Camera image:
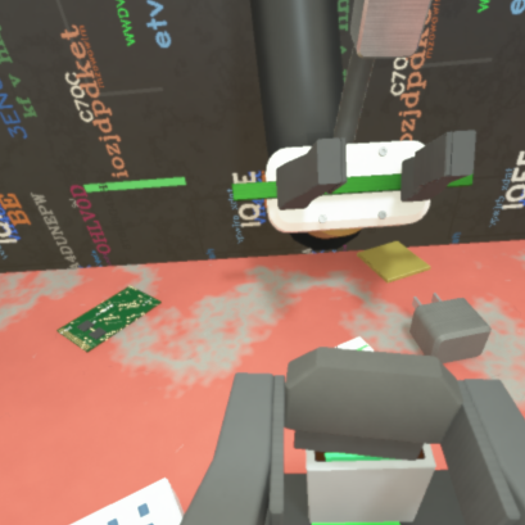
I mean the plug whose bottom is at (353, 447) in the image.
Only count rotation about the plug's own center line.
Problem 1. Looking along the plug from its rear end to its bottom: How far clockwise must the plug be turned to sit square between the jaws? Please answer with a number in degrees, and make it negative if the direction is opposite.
-5
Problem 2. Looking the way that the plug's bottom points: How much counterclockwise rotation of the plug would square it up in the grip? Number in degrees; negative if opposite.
5
